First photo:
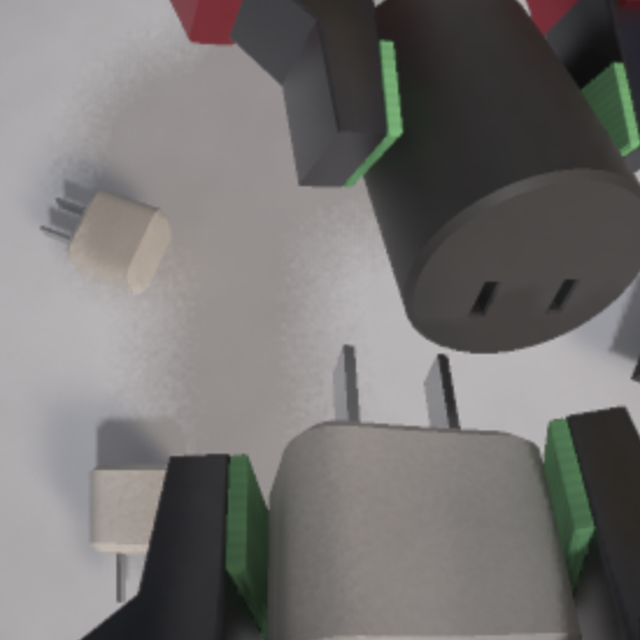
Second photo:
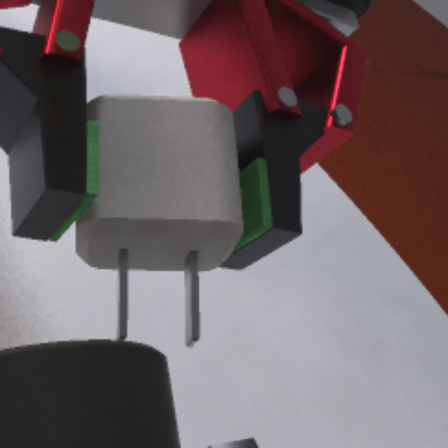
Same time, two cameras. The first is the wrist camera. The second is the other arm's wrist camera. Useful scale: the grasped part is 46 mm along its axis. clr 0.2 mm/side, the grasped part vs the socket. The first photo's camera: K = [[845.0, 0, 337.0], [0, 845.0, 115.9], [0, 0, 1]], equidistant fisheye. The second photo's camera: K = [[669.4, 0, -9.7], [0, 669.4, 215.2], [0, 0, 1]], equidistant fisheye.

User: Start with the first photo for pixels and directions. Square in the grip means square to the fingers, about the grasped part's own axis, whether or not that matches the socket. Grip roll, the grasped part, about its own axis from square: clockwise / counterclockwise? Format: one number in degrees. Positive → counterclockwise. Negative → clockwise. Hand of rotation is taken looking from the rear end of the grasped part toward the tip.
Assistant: -19

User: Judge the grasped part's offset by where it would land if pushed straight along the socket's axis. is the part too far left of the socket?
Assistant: yes

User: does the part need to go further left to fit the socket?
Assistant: no

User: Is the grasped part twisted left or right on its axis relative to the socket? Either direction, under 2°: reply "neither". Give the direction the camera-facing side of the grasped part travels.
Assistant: neither

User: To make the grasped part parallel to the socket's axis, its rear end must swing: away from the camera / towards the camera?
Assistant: away

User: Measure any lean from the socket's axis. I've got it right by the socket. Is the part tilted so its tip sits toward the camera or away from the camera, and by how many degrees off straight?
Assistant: Tip away from the camera, 7°

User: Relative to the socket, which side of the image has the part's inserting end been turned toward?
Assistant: Right

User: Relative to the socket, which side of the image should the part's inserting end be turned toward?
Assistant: Left
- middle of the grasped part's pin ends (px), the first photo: [389, 362]
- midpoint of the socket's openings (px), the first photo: [524, 298]
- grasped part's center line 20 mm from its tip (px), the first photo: [403, 490]
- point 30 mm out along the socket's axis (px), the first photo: [602, 482]
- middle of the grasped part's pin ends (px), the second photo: [157, 343]
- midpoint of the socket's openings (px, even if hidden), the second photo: [48, 379]
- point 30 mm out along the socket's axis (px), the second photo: [29, 216]
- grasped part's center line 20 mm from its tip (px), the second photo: [156, 238]
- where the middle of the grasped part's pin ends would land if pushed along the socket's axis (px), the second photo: [162, 372]
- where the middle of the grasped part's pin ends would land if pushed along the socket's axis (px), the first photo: [381, 331]
